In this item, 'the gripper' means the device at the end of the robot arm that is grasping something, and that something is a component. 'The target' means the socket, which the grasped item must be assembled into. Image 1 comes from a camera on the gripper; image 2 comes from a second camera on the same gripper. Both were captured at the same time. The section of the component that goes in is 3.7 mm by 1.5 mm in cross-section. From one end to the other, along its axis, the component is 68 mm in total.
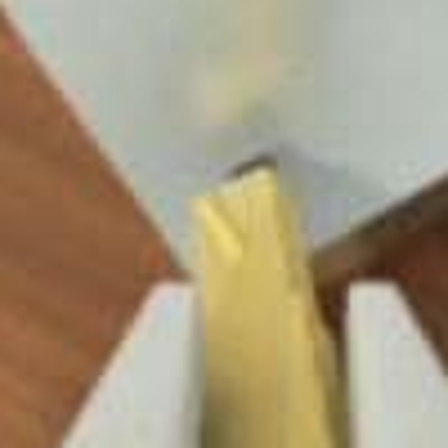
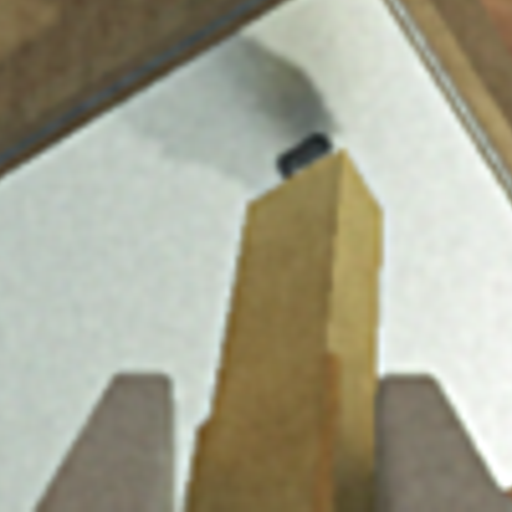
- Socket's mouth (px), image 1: (252, 171)
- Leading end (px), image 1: (241, 185)
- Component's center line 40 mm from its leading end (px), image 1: (269, 390)
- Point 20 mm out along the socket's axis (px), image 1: (255, 266)
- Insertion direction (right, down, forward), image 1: [-0.02, -0.28, 0.96]
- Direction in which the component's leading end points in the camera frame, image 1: [-0.07, -0.25, 0.97]
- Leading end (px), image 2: (319, 169)
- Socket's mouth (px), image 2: (304, 157)
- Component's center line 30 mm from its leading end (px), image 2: (294, 396)
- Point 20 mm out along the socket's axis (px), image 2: (302, 284)
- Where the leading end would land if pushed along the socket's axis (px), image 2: (319, 154)
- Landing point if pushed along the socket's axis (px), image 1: (241, 174)

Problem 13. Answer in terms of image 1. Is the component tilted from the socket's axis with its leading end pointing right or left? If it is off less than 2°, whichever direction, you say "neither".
Left

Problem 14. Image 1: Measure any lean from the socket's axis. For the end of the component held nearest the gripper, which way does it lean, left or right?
right

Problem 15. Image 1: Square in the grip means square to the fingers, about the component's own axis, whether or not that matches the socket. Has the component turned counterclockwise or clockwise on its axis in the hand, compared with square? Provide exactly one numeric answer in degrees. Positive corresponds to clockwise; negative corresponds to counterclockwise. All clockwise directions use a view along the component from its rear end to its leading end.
-31.6

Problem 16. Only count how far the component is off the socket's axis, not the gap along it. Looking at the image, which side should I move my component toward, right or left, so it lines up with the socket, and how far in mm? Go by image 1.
Right, 1.1 mm

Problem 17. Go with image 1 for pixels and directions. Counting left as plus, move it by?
-1.1 mm

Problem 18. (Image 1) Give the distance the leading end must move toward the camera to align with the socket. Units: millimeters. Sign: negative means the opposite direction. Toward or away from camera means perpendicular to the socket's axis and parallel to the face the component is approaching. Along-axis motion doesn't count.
0.2

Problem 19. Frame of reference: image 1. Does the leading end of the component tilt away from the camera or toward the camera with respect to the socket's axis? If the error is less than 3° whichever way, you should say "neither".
neither

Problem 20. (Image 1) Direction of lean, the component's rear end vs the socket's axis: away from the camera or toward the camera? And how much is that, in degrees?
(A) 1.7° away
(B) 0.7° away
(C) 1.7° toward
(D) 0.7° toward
C

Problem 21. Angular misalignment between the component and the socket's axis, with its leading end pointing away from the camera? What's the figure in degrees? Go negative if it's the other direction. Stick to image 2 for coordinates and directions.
-1.7

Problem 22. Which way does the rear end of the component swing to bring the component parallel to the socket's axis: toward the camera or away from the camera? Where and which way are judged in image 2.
Toward
